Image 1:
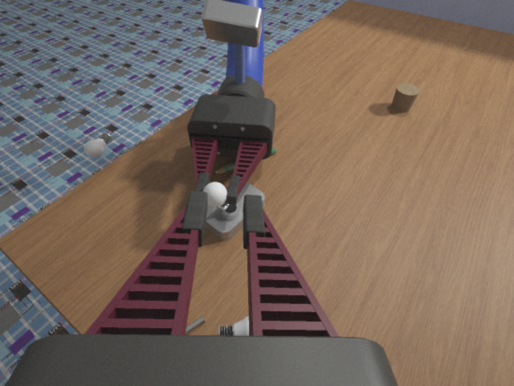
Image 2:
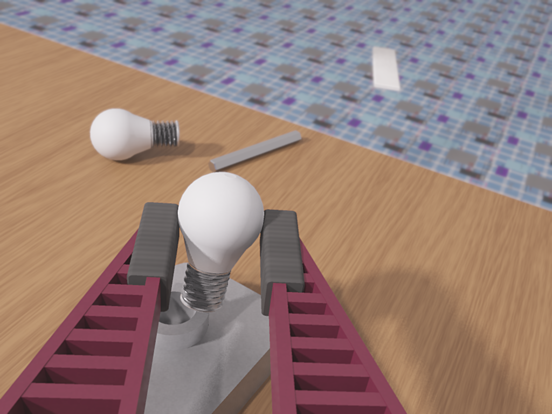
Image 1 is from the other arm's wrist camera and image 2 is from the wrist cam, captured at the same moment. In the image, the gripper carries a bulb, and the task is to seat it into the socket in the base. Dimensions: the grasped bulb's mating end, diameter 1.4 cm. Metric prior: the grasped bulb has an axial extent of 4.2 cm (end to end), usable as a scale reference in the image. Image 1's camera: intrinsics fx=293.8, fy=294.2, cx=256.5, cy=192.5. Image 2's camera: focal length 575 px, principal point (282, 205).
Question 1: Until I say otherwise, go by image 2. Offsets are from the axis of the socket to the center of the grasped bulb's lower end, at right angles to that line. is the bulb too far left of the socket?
no
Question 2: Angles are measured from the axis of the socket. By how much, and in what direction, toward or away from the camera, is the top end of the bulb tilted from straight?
14° away from the camera
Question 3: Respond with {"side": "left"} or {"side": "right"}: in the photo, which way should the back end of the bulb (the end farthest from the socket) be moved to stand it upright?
{"side": "left"}
